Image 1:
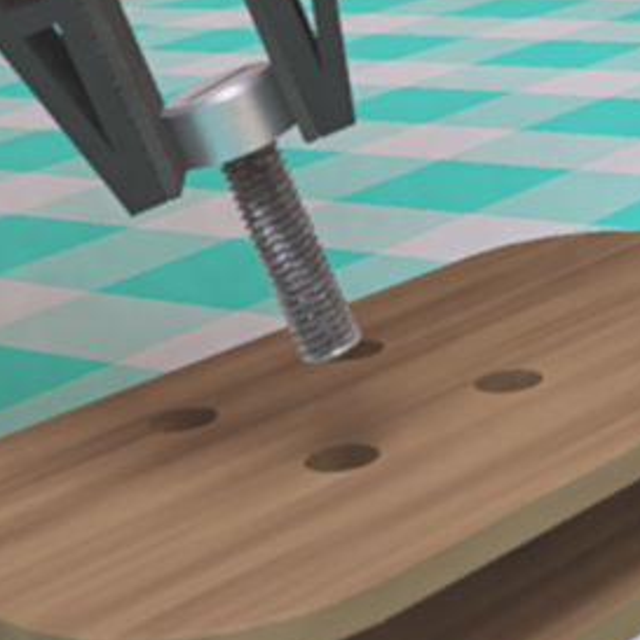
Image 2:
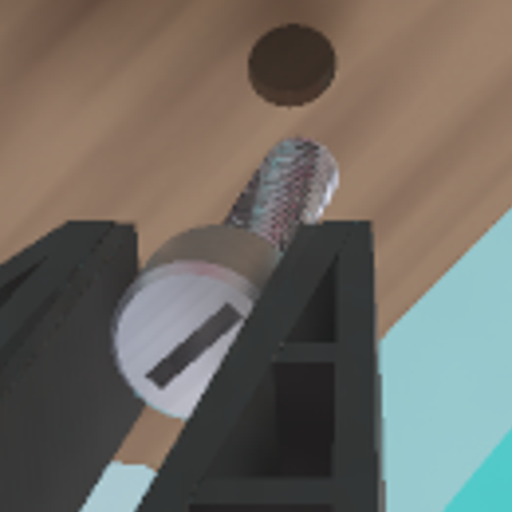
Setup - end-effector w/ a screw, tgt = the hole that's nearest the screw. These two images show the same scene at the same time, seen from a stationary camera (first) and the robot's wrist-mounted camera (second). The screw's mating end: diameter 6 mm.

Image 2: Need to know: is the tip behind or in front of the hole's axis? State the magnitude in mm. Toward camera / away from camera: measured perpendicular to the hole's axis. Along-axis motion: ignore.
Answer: 4 mm behind

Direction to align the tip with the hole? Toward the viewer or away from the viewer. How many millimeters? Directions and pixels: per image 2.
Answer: 4 mm toward

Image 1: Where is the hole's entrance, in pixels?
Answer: (342, 458)

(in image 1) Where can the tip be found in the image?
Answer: (332, 348)

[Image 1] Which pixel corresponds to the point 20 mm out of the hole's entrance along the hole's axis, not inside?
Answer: (321, 255)

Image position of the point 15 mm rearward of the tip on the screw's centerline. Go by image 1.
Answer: (269, 203)

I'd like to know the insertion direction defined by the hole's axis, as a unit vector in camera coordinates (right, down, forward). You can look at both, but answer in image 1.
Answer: [0.08, 0.99, 0.12]

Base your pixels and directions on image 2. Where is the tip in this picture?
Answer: (301, 170)

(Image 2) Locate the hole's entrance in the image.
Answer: (292, 65)

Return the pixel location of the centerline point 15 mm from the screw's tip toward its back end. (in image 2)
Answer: (247, 259)

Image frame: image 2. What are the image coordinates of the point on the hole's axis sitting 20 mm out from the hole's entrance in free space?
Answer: (300, 161)

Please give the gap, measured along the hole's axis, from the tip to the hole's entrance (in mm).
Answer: 12

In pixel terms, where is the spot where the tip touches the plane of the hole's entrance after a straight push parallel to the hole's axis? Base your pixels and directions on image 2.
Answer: (296, 112)

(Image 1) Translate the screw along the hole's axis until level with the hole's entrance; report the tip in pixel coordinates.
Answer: (344, 473)
